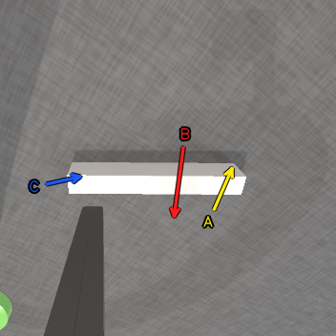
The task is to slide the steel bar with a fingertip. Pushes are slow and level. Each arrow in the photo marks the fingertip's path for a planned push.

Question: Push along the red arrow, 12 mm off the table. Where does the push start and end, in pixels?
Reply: From (183, 147) to (174, 216)

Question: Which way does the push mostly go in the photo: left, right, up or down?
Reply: down

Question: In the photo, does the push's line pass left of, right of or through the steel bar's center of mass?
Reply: Right of it

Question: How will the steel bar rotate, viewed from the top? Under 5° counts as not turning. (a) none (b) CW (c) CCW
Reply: b
